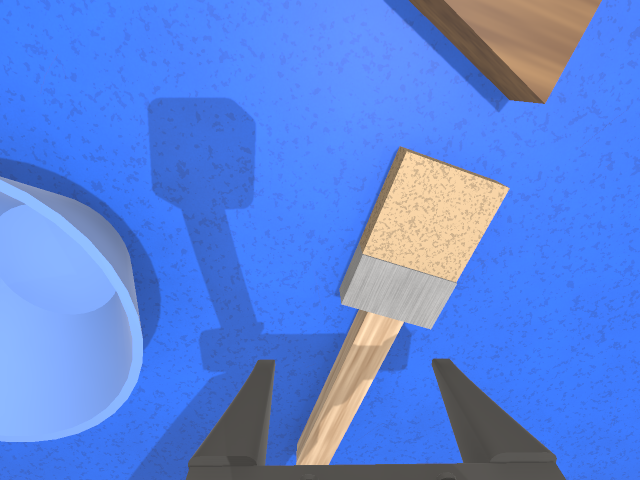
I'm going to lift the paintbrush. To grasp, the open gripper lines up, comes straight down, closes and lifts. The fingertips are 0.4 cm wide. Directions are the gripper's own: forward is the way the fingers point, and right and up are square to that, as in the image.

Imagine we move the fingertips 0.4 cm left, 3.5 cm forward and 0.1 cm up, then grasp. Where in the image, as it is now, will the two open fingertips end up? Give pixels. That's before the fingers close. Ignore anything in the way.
(274, 308) and (402, 308)

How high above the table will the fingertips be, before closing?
0.5 cm

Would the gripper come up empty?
Yes.

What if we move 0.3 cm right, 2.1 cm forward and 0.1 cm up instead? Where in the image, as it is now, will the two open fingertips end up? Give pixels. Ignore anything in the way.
(286, 327) and (424, 326)
